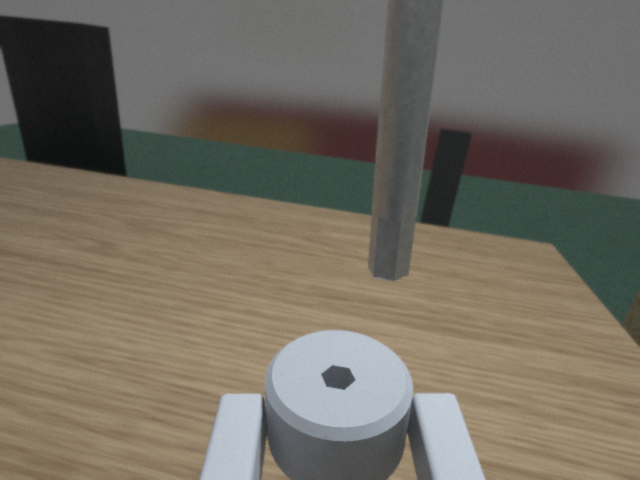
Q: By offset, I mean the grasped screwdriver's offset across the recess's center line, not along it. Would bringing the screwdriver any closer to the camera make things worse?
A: Yes
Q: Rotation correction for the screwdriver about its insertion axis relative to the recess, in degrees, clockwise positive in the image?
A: -10
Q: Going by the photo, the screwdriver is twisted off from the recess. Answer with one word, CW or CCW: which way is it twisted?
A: CW
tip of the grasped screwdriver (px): (387, 272)
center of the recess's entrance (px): (338, 377)
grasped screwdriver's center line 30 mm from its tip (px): (409, 63)
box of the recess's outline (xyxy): [321, 365, 355, 389]
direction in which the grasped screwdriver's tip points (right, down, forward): [-0.02, 0.91, 0.40]
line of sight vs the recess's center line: 47°
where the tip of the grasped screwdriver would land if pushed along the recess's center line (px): (374, 401)
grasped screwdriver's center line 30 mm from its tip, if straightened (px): (409, 63)
